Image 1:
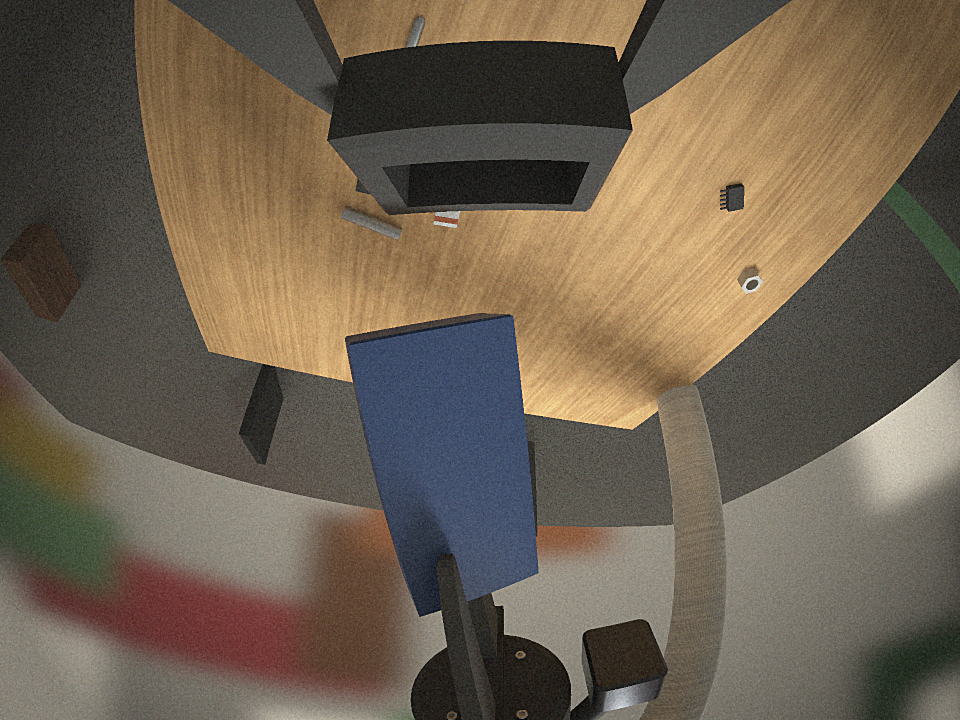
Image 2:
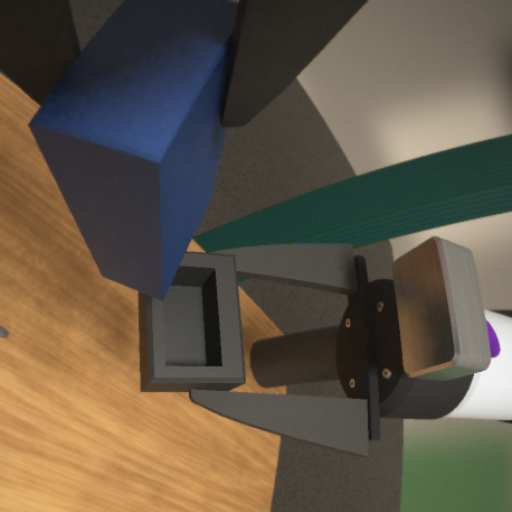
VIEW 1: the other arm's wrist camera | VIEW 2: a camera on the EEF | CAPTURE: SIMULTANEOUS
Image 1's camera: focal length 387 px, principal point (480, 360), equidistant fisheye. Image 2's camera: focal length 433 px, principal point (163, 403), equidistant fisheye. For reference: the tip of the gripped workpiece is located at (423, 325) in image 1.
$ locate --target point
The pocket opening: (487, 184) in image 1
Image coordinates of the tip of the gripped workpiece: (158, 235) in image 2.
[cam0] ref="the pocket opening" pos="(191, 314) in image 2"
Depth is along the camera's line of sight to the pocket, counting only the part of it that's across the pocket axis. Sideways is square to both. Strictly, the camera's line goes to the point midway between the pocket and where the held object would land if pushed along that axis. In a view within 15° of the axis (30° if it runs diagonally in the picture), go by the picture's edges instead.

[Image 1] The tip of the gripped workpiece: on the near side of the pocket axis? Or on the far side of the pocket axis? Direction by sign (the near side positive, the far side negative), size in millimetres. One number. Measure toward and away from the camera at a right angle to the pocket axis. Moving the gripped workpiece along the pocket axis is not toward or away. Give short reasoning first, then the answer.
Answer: Image 1: tip at (423, 325), pocket at (487, 184)
Image 2: tip at (158, 235), pocket at (191, 314)
Let g be the gap along the axis, d the offset away from image 1's camera, and s the offset to the right in image 1
s ≈ -14.7 mm
In image 1 it looks 35.4 mm out along the axis: 0.9 g + 0.44 d + 0.04 s = 35.4
In image 2 it looks -25.2 mm across the axis (right is positive): -0.86 d + 0.52 s = -25.2
Solving: g = 30.0 mm, d = 20.4 mm
Answer: -20.4

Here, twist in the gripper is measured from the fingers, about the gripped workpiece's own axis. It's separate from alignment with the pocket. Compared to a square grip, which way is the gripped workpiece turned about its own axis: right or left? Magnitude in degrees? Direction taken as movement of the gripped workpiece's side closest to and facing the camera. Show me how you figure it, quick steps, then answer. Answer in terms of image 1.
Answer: Across its tip, its midline runs from (348, 338) to (493, 313)
Square in the fingers, that would run from (353, 335) to (500, 315)
So it's rolled about 25° right
Answer: Right, 25 degrees

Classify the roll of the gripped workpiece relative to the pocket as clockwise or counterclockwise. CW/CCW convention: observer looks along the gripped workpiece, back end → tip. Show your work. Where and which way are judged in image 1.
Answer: Across its tip, its midline runs from (348, 338) to (493, 313)
Matched to the pocket, that would run from (353, 335) to (500, 315)
So it's rolled about 25° clockwise
Answer: Clockwise

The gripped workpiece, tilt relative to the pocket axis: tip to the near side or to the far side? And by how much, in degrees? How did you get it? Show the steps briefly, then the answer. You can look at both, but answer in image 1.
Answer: If it were straight, the gripped workpiece would be seen about 85° from end-on
It's seen about 95° from end-on
Its back end leans 95 - 85 = 10° to the far side, so its tip points to the near side
Answer: Near side, 10 degrees

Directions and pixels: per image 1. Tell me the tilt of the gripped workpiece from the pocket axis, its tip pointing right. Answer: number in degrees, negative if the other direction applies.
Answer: -8

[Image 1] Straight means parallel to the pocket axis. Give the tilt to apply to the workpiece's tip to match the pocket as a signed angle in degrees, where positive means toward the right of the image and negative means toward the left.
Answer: +8°
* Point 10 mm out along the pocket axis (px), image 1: (487, 225)
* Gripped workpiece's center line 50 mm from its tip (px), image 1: (452, 494)
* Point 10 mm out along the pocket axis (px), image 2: (198, 305)
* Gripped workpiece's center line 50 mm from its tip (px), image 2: (154, 156)
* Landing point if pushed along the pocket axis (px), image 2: (144, 272)
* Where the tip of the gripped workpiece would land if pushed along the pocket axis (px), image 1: (426, 216)

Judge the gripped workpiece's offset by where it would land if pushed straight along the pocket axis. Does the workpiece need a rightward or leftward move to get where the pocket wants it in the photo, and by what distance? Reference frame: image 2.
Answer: Rightward, 24.5 mm

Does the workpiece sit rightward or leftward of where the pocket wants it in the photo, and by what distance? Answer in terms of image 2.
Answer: Leftward, 24.5 mm

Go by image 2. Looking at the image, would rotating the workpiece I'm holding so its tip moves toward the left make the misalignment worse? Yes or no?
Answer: No

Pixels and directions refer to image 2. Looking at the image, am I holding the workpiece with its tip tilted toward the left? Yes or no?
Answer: No

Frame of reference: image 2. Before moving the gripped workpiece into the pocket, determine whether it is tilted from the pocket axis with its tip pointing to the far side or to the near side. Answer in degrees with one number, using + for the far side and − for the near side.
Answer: 12

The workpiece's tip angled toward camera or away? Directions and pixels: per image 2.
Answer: away
